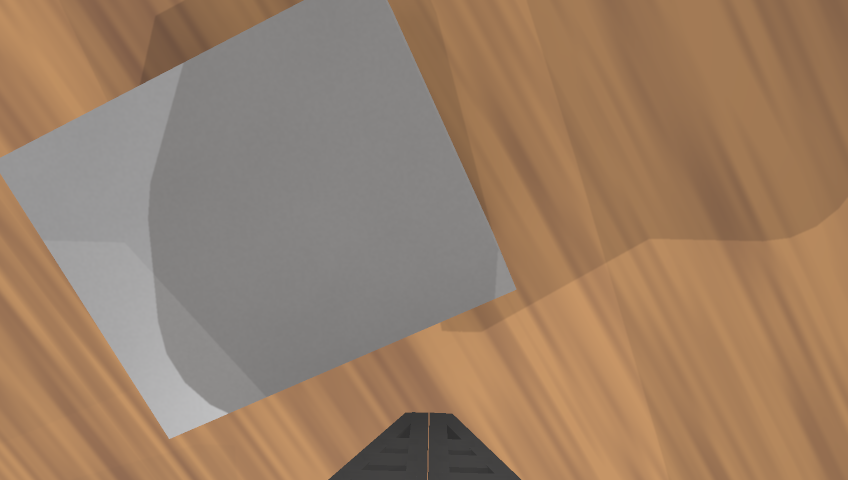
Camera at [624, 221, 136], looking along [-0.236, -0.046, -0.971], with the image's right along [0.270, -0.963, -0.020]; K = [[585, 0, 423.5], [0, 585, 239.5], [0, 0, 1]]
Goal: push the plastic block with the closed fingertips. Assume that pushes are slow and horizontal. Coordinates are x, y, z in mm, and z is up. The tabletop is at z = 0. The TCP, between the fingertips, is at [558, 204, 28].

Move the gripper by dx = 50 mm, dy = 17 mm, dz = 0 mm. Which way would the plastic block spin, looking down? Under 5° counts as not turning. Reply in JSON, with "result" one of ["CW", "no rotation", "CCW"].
{"result": "CCW"}

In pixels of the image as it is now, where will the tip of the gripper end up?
[415, 182]

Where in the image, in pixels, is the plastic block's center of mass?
[290, 203]

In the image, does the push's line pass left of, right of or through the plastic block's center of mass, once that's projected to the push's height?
Right of it

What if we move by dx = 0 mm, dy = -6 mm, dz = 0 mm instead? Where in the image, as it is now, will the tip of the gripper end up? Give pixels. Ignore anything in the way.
[458, 441]
